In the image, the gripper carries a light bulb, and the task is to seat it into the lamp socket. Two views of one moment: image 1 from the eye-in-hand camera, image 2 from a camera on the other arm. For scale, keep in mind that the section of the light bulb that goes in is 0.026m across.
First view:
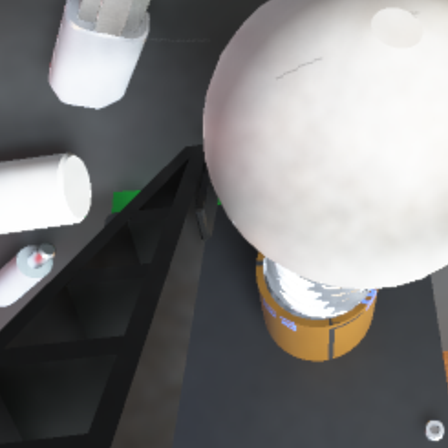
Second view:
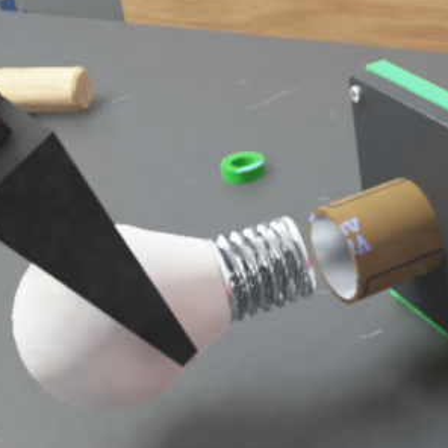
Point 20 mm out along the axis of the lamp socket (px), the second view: (274, 279)
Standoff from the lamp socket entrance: 11.1 mm
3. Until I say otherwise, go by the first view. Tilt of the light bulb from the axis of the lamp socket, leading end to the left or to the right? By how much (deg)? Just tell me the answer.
7 degrees left
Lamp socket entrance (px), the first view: (319, 265)
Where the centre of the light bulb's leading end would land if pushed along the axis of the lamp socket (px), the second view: (331, 243)
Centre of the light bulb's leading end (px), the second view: (299, 256)
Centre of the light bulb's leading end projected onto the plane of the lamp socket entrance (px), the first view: (320, 282)
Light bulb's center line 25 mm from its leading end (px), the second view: (218, 282)
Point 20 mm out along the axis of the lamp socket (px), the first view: (319, 231)
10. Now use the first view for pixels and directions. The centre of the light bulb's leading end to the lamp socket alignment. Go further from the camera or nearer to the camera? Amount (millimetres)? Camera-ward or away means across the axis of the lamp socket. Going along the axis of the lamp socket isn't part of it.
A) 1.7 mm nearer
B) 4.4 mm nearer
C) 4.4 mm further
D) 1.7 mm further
C
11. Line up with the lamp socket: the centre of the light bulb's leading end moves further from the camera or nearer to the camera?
Further
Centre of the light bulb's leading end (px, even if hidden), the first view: (320, 265)
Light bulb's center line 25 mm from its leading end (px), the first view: (336, 216)
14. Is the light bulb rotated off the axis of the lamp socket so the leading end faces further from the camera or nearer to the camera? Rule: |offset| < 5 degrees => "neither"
neither
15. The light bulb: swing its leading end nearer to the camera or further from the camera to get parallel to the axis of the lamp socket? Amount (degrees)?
1 degree further
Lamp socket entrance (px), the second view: (333, 256)
